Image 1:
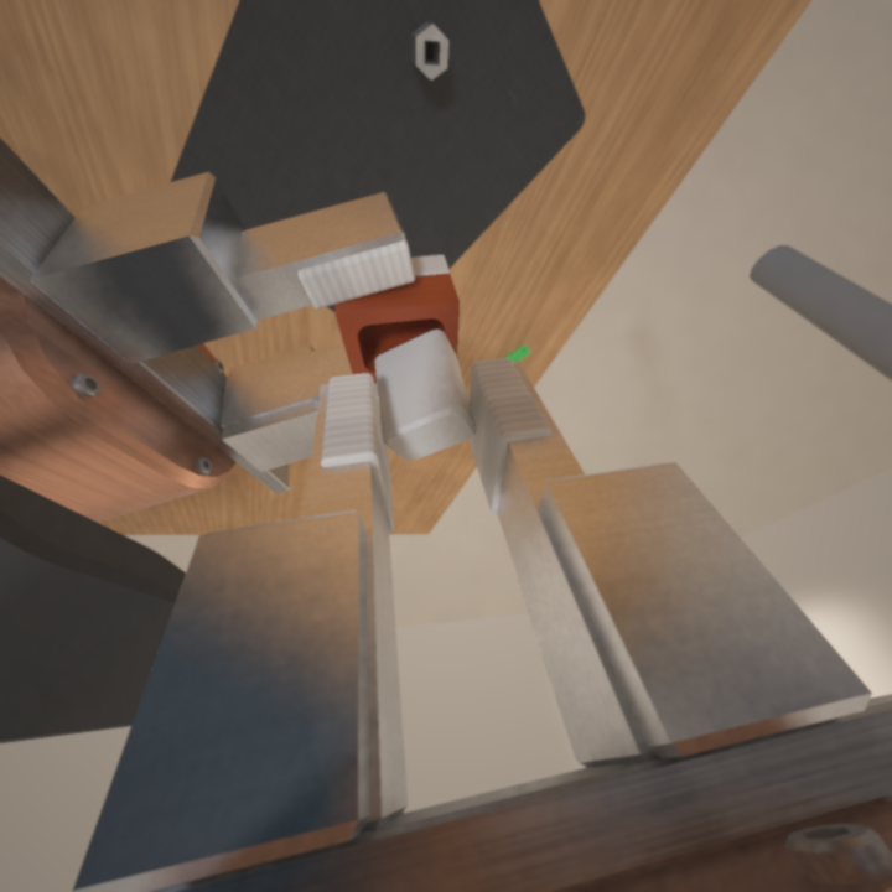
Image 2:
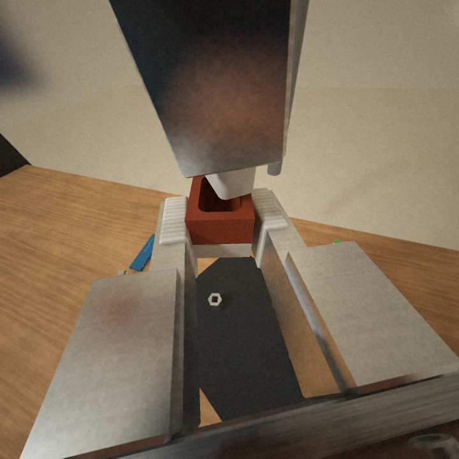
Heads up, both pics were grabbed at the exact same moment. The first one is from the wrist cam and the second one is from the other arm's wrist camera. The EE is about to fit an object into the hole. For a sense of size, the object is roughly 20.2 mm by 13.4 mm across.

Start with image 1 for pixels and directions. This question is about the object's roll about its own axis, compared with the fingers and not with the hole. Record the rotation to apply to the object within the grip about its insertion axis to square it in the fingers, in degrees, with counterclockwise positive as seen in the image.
-23°

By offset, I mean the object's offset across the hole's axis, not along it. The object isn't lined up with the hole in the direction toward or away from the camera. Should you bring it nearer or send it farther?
Nearer

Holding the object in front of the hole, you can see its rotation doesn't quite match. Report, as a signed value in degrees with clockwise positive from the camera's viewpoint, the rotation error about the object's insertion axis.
-23 degrees

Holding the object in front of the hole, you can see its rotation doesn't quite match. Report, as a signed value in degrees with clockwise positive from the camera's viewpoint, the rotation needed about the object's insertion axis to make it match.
+23 degrees

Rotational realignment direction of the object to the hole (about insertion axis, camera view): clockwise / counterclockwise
clockwise

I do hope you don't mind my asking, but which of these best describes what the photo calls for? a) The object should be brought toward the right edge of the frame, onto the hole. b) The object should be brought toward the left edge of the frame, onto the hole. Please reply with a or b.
b

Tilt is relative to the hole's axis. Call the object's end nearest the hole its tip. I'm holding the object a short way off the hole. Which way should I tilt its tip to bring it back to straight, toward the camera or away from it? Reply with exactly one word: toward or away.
away
